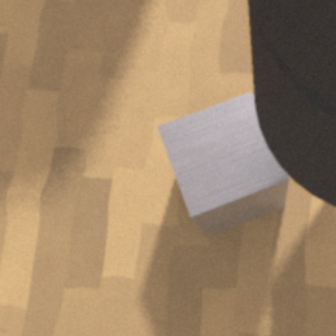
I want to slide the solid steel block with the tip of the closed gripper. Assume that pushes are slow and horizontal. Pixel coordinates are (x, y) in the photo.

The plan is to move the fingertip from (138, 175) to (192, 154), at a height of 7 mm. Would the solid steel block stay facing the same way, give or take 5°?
No
